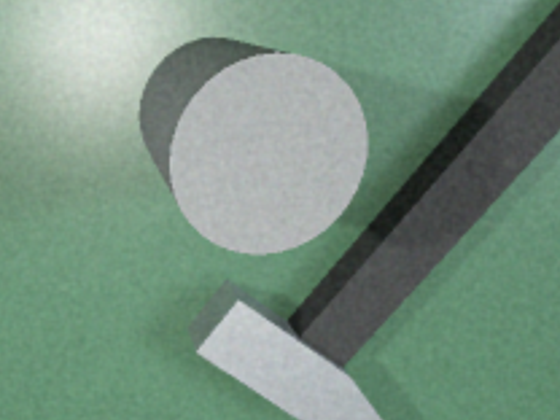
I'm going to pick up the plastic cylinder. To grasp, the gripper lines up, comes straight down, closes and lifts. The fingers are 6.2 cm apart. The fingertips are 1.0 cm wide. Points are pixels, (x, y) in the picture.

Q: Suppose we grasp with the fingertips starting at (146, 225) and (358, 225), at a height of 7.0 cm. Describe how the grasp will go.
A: It slips out as the fingers close.
